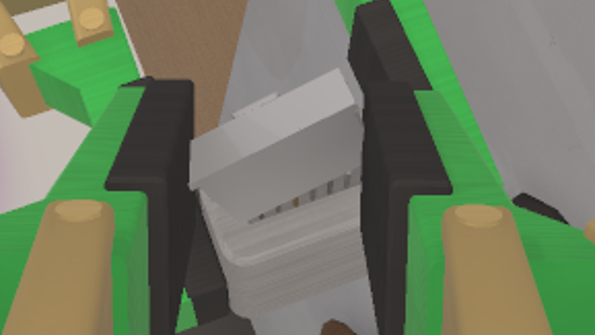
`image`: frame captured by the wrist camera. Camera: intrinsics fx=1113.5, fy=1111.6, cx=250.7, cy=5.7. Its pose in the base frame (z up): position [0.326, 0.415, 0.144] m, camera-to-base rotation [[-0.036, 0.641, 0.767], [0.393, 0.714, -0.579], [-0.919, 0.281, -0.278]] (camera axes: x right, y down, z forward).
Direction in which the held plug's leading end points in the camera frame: [0.31, 0.46, 0.83]
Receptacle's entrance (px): (314, 181)
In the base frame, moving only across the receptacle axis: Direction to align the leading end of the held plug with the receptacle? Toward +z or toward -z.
-z
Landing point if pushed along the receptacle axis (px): (302, 193)
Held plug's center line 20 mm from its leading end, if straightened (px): (306, 123)
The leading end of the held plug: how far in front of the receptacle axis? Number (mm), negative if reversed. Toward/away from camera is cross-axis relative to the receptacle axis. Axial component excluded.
+2.2
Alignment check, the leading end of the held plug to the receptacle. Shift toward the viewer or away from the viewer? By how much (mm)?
Away, 2.2 mm
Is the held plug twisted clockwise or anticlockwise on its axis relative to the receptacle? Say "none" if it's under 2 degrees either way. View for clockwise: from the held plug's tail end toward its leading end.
none
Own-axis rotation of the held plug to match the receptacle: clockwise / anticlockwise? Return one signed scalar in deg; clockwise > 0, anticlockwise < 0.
0
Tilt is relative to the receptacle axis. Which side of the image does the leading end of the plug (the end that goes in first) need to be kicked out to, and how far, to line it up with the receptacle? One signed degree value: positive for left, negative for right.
17°
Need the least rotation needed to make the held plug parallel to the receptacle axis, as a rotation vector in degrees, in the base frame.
[-3, -16, -6]
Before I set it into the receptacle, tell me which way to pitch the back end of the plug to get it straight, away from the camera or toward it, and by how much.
Away from the camera by 2°
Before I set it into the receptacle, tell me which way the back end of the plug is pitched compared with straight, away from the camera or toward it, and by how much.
Toward the camera by 2°
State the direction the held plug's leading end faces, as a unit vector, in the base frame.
[0.92, -0.03, -0.39]
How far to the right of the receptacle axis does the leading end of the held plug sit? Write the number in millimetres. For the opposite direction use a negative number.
-1.7
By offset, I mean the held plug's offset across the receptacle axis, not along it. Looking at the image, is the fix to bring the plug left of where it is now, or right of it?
The fix is to bring it right.
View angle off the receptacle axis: 20 degrees
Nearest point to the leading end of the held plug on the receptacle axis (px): (315, 163)
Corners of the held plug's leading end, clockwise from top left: (227, 194), (367, 126), (381, 156), (238, 226)
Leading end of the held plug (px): (303, 175)
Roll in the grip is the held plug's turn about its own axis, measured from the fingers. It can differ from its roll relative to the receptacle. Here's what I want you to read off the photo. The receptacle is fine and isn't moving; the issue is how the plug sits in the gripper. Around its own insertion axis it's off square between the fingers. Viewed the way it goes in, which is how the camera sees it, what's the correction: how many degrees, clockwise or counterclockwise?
22 degrees clockwise
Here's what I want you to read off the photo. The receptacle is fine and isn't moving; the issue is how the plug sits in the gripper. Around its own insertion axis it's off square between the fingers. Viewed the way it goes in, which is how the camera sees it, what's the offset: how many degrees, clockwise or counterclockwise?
22 degrees counterclockwise
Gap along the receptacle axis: 7.9 mm
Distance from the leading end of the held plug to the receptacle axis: 2.8 mm
